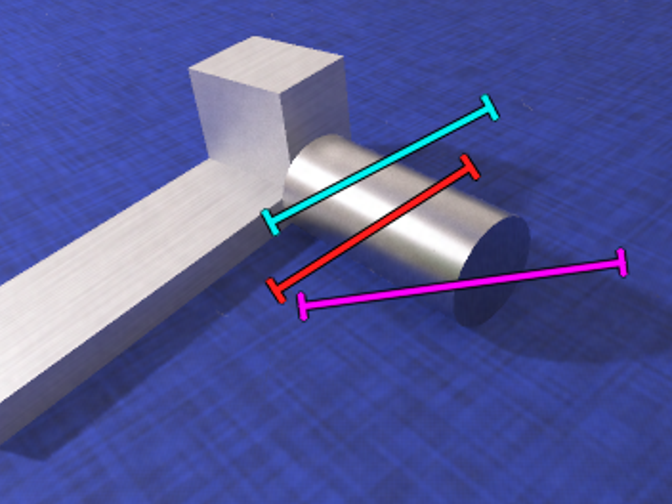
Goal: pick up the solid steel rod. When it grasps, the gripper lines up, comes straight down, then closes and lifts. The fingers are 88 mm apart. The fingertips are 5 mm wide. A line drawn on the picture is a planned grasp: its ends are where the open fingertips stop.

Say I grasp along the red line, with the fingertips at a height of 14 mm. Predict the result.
It's held firmly, and lifts cleanly.
